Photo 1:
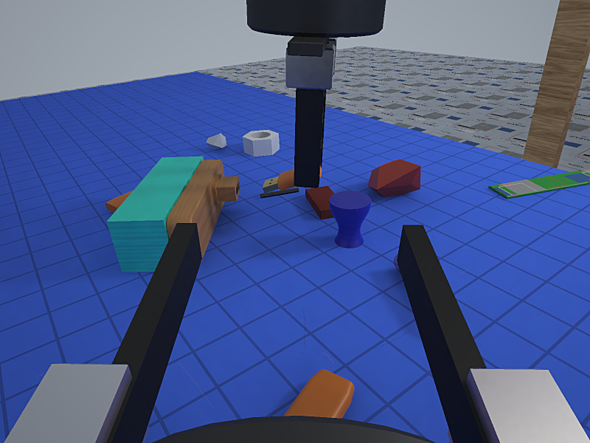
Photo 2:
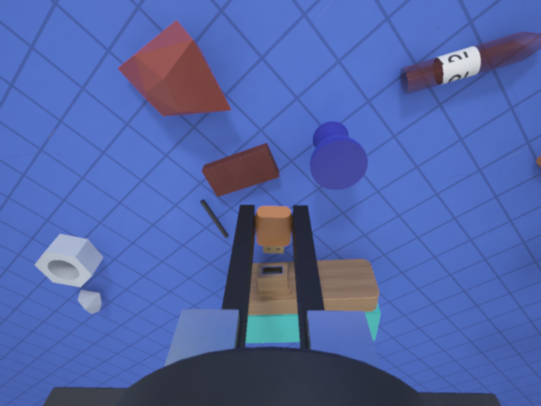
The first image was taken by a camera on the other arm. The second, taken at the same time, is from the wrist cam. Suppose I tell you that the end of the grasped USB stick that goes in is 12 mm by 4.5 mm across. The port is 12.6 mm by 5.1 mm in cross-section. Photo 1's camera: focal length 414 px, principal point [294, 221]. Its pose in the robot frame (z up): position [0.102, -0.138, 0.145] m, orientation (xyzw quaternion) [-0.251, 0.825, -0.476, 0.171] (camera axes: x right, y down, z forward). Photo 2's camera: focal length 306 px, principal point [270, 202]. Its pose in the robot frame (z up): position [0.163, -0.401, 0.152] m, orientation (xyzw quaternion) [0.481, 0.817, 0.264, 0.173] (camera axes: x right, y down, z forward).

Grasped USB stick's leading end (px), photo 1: [264, 186]
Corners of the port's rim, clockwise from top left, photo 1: [238, 181], [239, 188], [236, 195], [235, 188]
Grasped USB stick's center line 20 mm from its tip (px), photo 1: [290, 178]
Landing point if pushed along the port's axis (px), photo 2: [276, 272]
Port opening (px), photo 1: [237, 188]
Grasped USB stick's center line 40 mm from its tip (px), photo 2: [273, 213]
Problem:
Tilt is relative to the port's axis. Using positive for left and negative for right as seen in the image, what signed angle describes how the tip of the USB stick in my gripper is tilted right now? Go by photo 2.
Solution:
3°
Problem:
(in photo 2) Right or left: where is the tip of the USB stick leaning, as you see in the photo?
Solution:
left
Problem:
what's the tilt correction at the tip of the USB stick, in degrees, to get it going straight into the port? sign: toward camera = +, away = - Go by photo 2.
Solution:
+19°
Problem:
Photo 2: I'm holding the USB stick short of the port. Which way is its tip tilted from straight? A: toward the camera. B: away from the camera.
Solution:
B
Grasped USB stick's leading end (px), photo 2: [273, 249]
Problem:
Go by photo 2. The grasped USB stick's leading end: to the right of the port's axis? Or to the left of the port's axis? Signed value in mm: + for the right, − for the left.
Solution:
2
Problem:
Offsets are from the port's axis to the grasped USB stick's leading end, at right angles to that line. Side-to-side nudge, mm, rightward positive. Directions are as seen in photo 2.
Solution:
-2 mm
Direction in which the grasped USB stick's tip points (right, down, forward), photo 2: [0.00, 0.57, 0.82]
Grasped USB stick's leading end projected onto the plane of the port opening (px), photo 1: [236, 187]
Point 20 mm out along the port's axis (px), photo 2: [269, 247]
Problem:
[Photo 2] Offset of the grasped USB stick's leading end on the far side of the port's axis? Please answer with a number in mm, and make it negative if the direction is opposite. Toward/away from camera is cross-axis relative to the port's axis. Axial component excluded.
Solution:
-2
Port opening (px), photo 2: [272, 270]
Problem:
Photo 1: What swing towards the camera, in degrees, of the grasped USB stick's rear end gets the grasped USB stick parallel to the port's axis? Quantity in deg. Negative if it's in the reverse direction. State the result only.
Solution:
-13
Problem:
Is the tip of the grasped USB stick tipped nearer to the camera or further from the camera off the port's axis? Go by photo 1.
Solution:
Further
